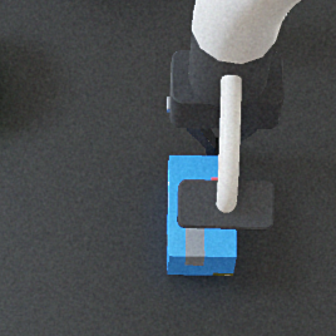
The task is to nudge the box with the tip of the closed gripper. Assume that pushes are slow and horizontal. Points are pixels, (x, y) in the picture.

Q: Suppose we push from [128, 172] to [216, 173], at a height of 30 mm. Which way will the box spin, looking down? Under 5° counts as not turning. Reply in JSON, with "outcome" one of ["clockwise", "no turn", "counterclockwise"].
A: {"outcome": "clockwise"}
